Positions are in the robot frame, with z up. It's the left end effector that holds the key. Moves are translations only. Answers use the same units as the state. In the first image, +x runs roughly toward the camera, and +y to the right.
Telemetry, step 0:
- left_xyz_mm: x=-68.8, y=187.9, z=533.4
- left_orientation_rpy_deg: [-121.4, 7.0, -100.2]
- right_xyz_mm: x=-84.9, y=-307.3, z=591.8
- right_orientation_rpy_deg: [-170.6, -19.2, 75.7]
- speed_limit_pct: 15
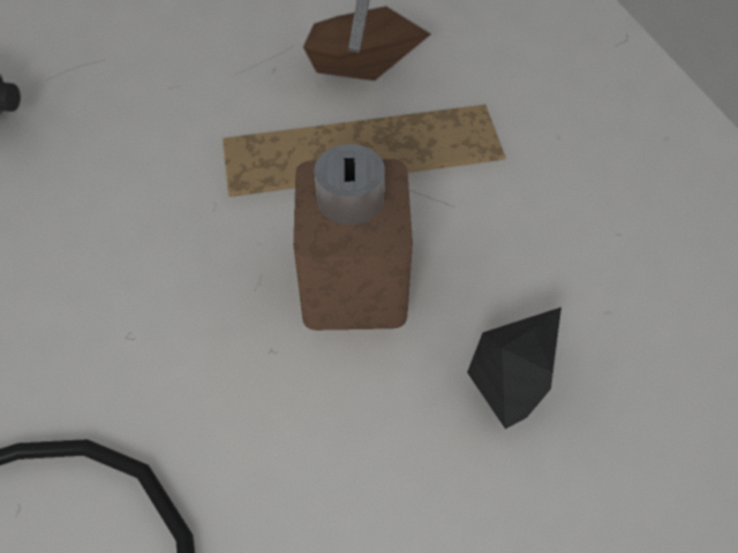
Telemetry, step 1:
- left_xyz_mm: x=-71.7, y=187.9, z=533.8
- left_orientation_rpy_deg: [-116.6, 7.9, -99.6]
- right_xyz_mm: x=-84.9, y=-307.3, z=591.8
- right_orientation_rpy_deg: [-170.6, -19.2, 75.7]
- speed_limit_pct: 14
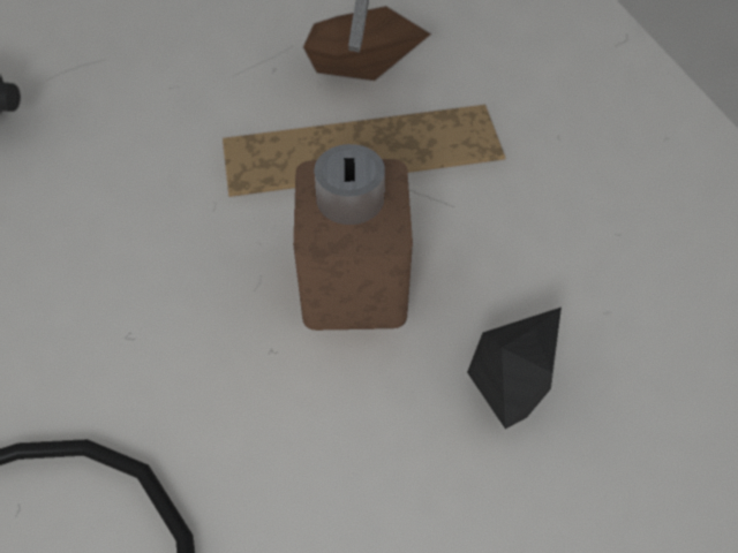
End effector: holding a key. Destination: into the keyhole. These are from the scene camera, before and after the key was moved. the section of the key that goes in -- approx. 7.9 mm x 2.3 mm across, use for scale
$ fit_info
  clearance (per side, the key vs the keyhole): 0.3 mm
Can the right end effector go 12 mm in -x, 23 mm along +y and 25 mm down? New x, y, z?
x=-96.9, y=-284.3, z=566.8

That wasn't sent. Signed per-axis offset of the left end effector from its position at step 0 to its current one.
x=-2.9, y=0.0, z=0.4
